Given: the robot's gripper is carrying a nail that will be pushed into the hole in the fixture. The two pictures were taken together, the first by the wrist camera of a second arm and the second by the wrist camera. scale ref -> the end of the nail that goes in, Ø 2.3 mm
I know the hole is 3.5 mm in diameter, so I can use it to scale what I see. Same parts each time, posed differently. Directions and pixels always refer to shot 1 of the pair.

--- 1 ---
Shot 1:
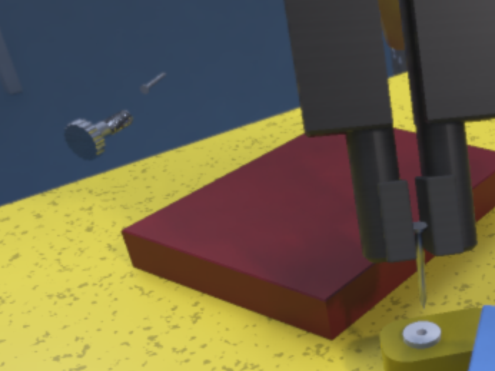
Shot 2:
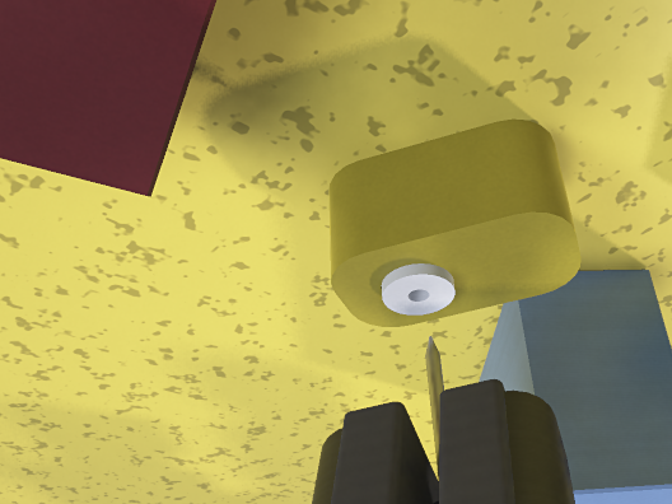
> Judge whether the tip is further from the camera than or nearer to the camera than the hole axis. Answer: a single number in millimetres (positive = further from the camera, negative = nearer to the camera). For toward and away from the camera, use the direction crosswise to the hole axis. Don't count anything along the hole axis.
0.7
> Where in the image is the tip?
[423, 308]

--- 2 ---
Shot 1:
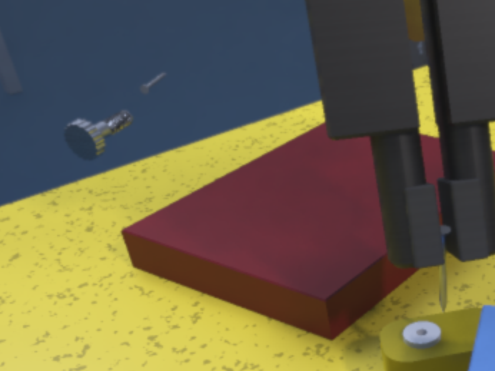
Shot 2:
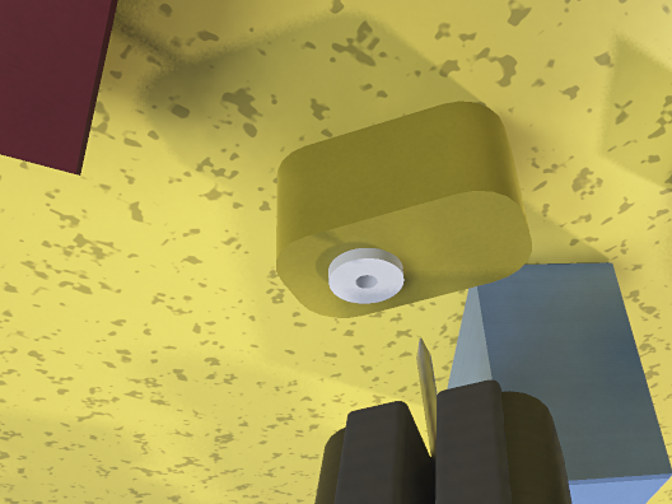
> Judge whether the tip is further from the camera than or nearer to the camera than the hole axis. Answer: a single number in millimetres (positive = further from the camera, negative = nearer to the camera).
-3.8
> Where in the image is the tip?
[443, 312]

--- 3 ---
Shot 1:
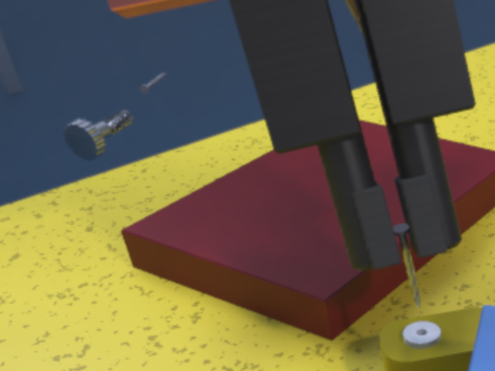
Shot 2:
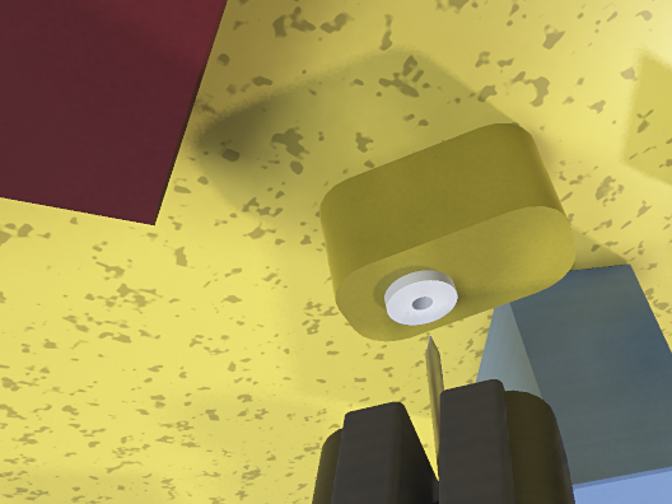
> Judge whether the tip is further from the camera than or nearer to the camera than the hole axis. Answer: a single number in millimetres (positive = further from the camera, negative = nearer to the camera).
2.1
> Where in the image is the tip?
[419, 307]

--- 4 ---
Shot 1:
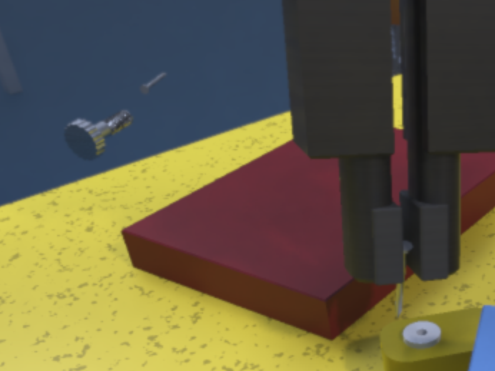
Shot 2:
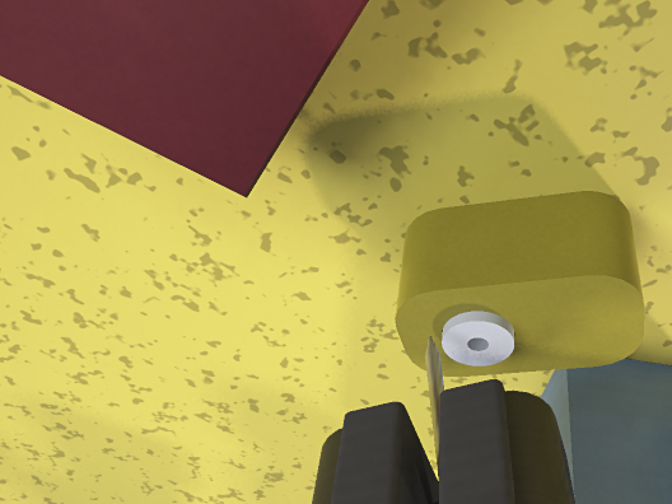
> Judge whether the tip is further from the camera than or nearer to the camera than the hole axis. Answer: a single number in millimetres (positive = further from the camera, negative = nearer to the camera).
5.2
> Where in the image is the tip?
[397, 318]
